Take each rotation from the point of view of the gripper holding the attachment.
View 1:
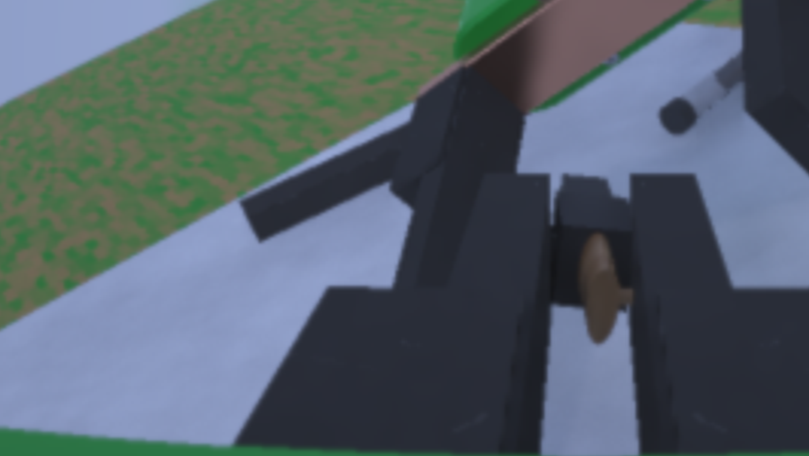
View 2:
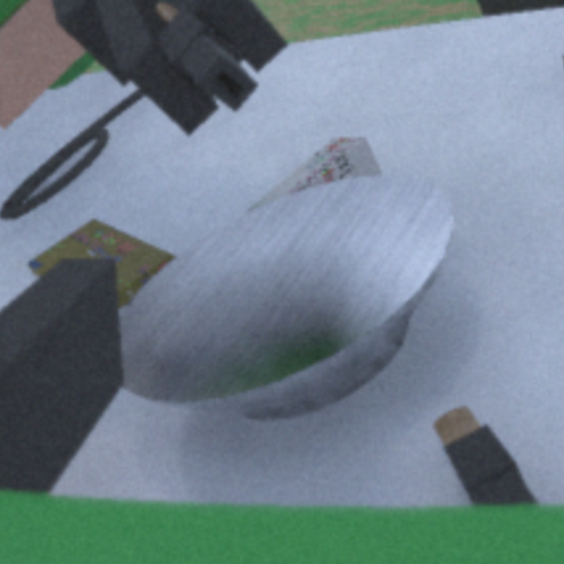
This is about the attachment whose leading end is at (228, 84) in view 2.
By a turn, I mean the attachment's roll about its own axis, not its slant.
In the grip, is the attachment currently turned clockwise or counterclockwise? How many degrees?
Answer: clockwise, 7°
